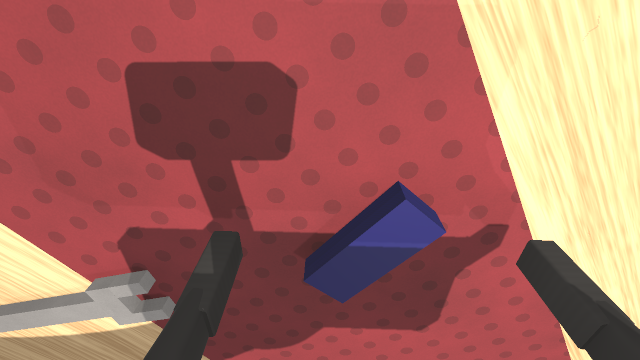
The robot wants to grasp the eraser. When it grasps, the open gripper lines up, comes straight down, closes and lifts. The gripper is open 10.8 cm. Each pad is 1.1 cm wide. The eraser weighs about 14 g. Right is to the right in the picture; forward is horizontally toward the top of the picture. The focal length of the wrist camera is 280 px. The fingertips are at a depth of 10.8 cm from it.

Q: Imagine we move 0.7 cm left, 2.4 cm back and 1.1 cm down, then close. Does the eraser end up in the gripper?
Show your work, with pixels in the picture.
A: Open fingertips: (240, 265) and (472, 272)
Their height above the table: 0.6 cm
Way in: clear.
The fingers overlap it by 0.7 cm from their tips.
Width at the pads: 3.4 cm
Once gripped, the pads press on it about 5° from head-on.
Weight: about 14 g
Center of mass: (368, 247), 1.8 cm horizontally from the middle of where it's gripped
The pads can hold that.
Answer: Yes.

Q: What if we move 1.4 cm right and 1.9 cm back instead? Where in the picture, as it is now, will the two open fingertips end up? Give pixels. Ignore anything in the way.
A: (281, 278) and (537, 286)
